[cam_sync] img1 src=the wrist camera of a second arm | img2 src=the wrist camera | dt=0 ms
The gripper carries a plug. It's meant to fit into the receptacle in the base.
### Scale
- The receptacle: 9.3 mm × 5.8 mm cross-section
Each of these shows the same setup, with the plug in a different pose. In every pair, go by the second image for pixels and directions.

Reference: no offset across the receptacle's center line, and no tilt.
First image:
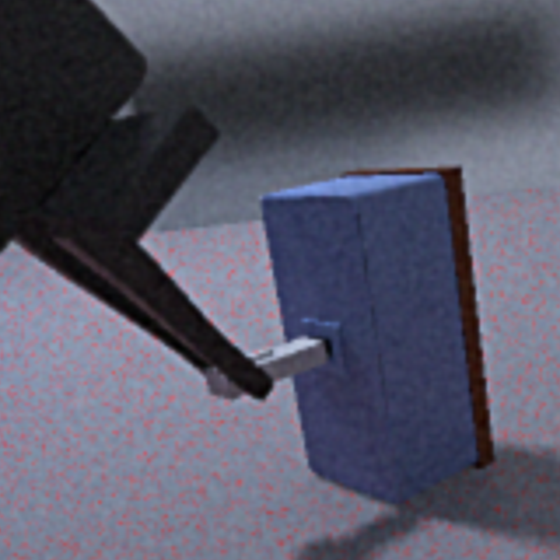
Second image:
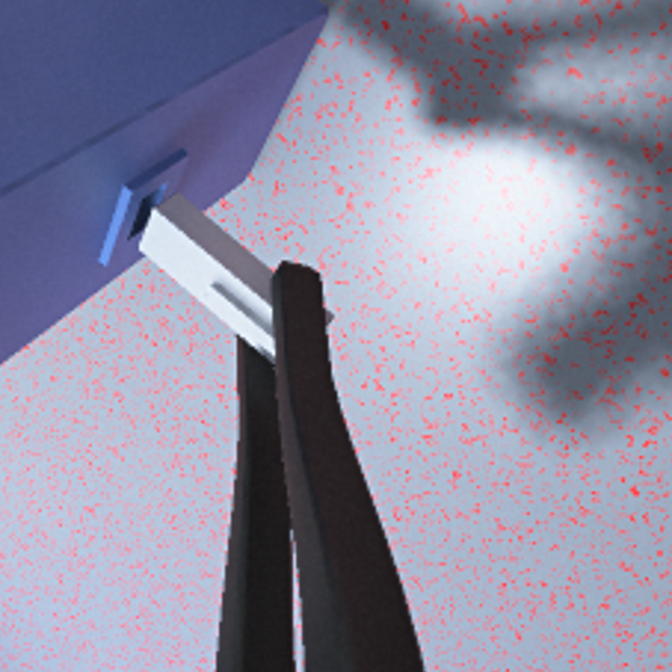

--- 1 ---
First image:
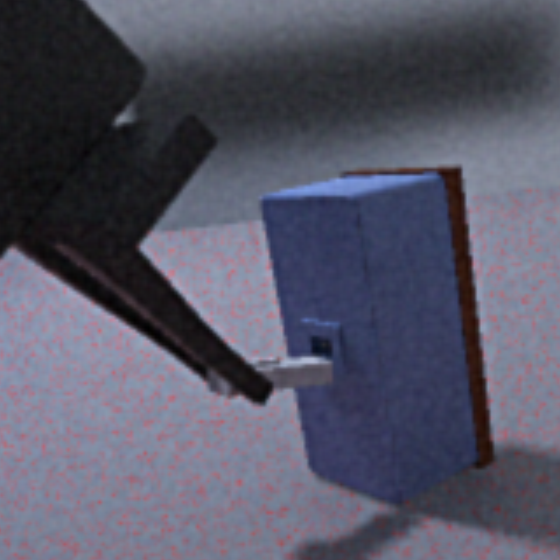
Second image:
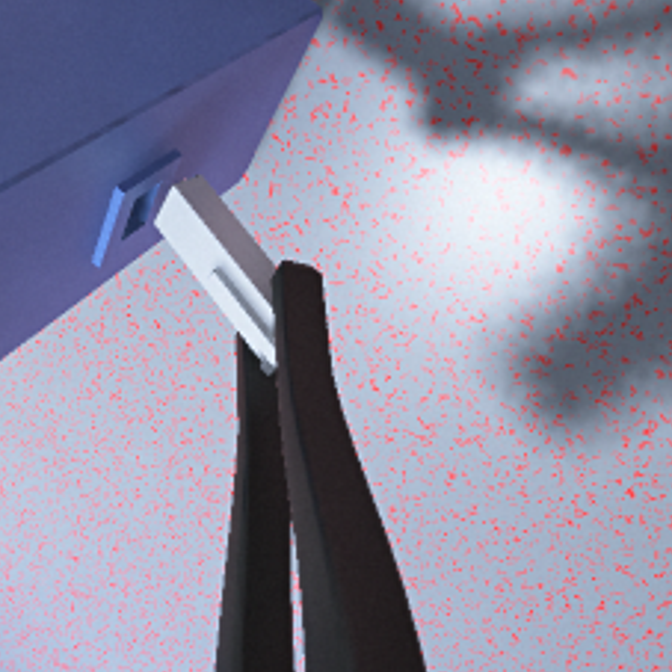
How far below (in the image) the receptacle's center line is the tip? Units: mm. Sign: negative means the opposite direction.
-5.1

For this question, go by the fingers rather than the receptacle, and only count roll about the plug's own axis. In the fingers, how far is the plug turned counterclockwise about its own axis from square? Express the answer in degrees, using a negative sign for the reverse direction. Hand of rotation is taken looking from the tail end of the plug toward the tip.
-0.4
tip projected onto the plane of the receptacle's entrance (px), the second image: (165, 188)

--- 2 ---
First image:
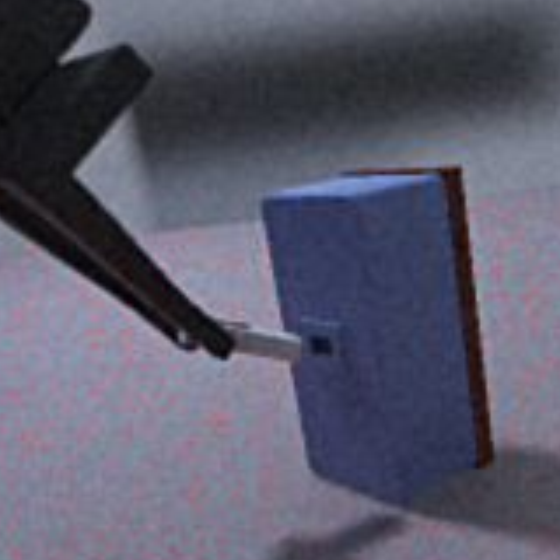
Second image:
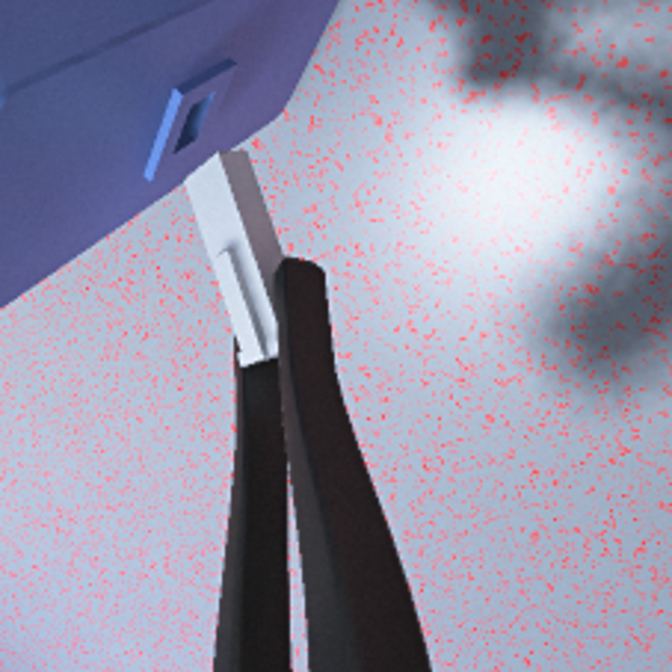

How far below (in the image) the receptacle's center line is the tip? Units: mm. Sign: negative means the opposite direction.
2.5

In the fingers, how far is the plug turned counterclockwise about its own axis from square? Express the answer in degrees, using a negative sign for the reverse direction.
-8.3
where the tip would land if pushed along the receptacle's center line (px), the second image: (184, 139)

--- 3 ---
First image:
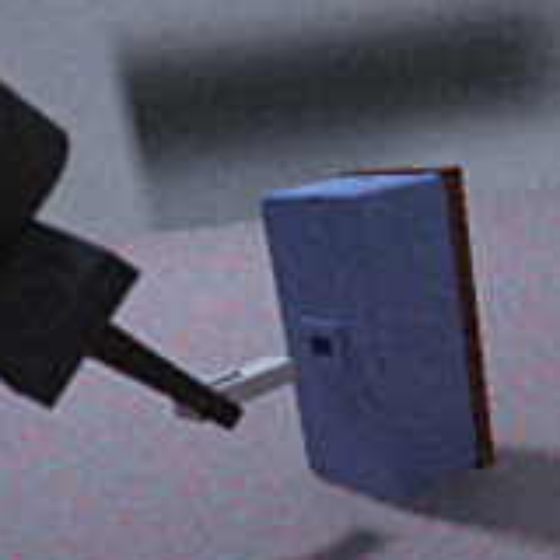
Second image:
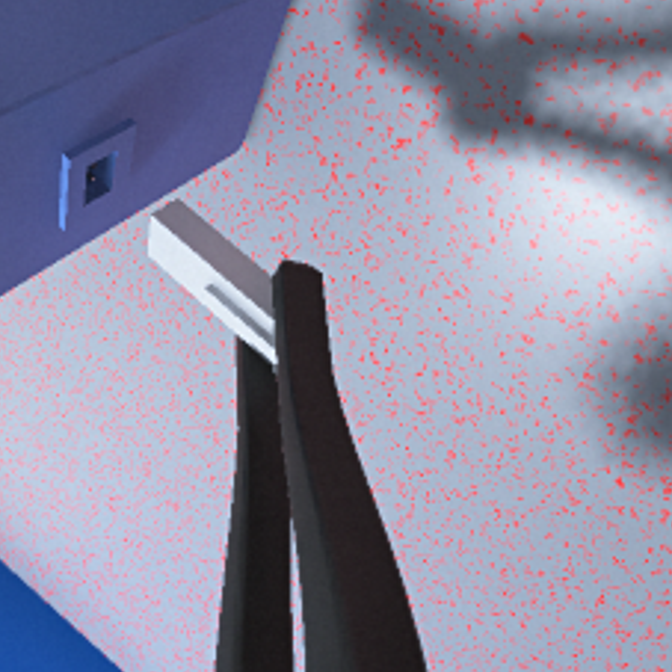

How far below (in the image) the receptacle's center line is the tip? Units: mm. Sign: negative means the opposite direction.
-1.4

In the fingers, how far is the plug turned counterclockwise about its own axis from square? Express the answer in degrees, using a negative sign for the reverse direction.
8.1
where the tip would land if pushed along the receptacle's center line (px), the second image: (107, 174)
